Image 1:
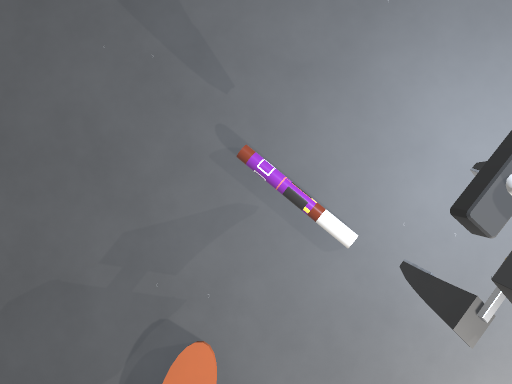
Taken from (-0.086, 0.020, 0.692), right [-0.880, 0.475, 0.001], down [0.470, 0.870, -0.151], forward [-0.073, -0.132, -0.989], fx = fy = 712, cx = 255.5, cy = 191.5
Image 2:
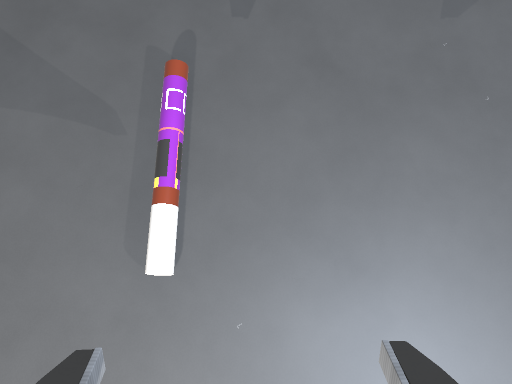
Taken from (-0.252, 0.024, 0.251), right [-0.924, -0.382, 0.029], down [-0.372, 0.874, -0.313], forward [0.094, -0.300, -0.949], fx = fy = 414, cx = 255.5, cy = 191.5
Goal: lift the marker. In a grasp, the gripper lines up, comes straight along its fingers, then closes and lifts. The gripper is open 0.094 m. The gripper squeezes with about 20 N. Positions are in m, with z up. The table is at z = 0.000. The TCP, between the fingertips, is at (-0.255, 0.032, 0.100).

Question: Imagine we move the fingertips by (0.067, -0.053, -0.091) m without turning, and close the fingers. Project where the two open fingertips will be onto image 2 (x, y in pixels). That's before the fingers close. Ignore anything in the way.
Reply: (96, 214) and (253, 212)

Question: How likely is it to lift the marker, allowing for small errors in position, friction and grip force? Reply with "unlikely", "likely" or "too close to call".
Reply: likely

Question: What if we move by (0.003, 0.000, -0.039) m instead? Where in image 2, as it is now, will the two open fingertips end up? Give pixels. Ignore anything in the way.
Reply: (126, 348) and (344, 342)

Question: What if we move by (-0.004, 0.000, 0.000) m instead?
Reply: (113, 362) and (389, 354)

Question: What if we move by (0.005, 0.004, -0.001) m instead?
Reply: (85, 364) and (360, 356)

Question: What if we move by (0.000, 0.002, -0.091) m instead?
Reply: (155, 350) and (326, 346)
